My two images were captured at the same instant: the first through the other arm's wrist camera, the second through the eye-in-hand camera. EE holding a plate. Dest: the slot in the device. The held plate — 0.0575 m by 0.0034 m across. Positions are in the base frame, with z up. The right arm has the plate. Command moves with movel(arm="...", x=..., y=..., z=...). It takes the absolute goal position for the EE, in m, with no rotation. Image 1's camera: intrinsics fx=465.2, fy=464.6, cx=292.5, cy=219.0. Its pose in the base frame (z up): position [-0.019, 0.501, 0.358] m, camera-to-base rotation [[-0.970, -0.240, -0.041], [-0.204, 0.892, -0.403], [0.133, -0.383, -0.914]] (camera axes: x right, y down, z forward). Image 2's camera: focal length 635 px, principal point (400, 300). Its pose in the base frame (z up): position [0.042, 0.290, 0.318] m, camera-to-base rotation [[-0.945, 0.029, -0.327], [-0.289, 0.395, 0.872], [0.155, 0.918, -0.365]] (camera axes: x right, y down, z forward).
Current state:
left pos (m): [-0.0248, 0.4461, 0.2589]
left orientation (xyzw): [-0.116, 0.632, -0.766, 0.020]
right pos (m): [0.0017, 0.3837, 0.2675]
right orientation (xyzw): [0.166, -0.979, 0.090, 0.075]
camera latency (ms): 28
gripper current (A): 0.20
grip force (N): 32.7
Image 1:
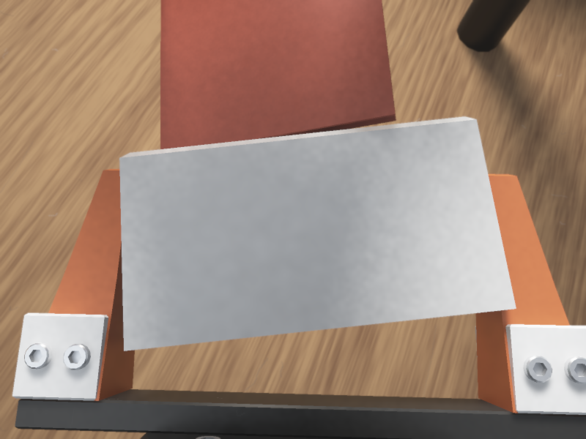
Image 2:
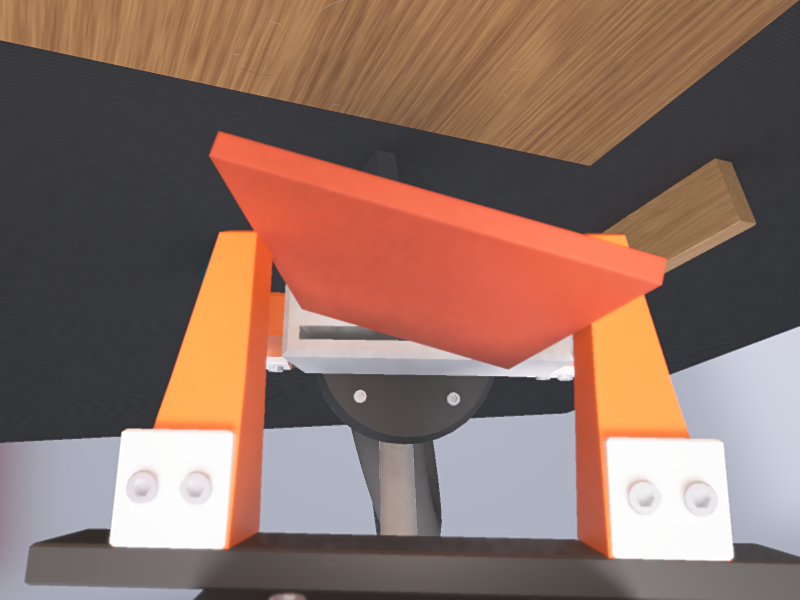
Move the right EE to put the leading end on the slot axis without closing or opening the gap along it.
movel(arm="right", x=0.0017, y=0.3837, z=0.2674)
